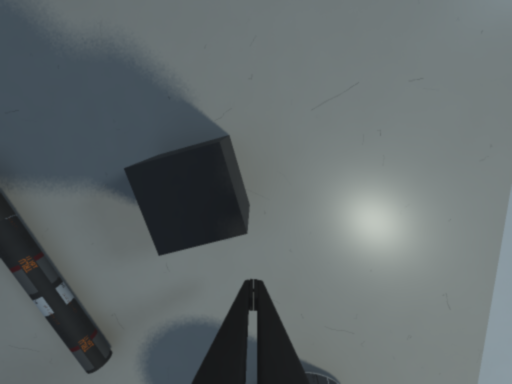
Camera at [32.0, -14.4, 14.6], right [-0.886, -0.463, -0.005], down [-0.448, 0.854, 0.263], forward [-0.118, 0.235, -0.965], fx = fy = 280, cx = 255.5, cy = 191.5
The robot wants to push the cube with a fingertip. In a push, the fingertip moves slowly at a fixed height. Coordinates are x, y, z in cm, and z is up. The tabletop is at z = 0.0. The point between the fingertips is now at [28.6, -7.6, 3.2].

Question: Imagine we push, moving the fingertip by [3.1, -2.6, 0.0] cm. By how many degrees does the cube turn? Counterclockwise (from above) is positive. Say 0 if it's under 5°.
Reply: 11

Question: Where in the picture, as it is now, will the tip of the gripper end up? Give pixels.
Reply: [218, 208]

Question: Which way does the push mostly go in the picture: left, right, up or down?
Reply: up

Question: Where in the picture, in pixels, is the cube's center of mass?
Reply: [197, 189]
